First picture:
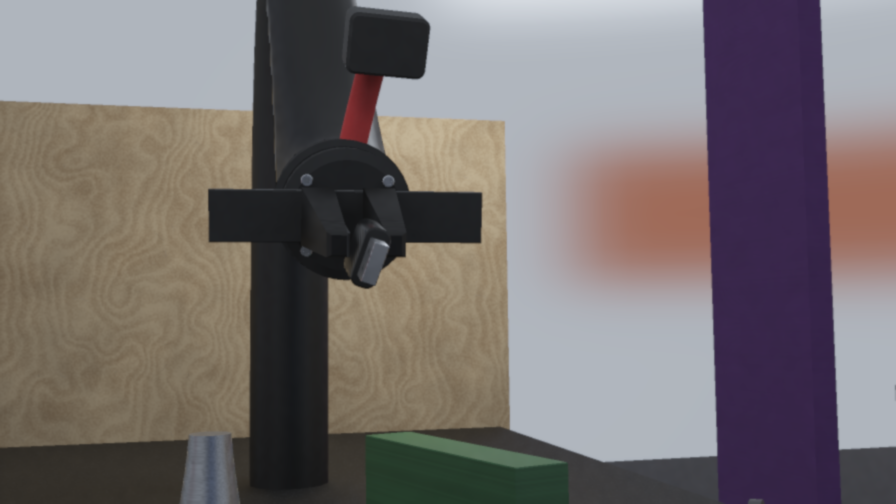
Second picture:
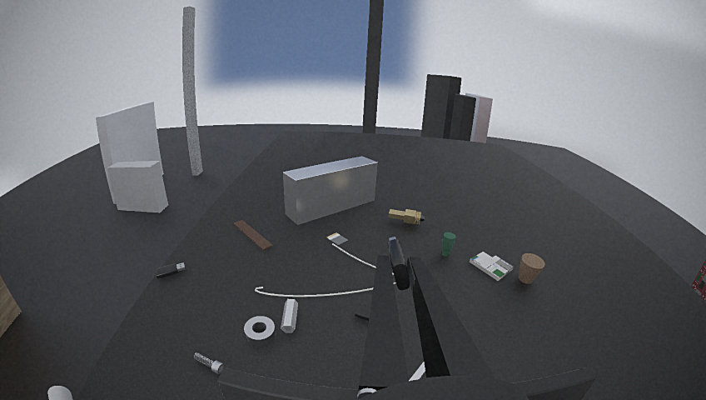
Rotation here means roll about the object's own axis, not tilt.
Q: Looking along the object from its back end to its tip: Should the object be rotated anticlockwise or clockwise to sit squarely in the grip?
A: Clockwise
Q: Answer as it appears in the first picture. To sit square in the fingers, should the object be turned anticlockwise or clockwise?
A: Anticlockwise
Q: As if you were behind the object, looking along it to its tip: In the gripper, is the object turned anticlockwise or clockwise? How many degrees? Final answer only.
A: Anticlockwise, 19°
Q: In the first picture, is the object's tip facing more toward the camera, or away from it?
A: Toward
